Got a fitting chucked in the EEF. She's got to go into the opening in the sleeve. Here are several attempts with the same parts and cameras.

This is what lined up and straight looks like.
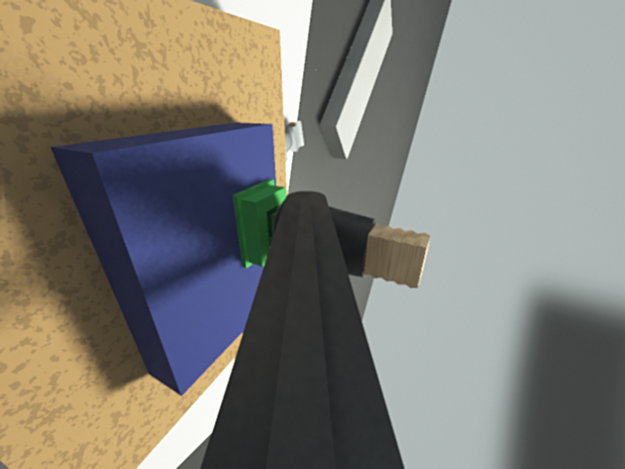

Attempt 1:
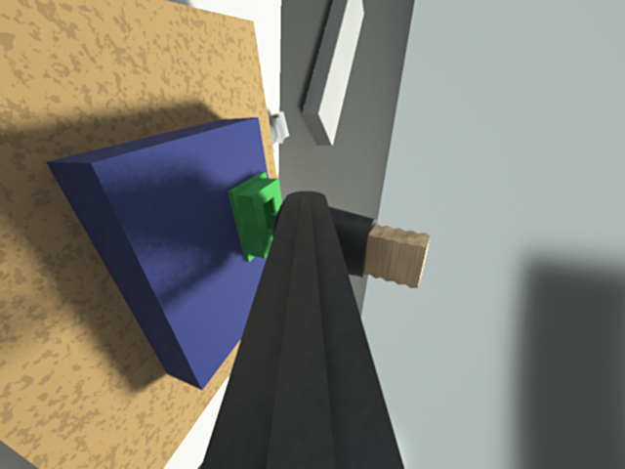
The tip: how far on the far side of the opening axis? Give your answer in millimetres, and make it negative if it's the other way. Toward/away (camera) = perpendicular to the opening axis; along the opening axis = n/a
-1.8

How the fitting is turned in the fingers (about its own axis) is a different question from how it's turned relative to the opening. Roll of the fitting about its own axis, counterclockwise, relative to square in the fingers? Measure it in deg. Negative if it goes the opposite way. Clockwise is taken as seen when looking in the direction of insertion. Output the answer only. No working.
0
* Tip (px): [275, 226]
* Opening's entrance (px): [271, 218]
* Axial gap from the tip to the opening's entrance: 3.7 mm

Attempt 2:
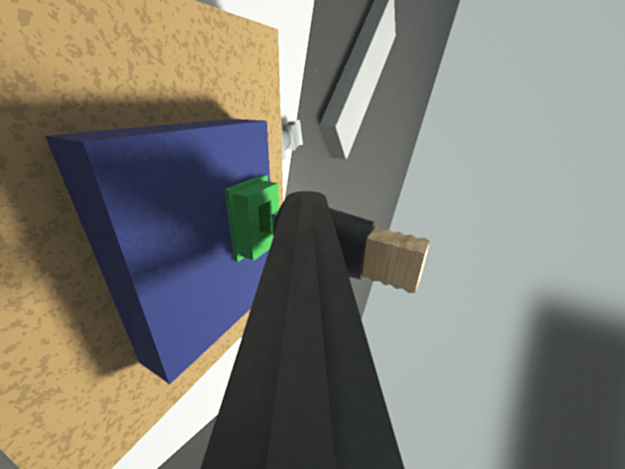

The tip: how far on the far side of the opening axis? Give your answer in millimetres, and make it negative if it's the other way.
0.3

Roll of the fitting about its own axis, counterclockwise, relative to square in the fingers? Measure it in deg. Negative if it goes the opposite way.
1
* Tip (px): [276, 226]
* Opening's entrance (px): [266, 221]
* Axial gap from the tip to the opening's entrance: 5.7 mm
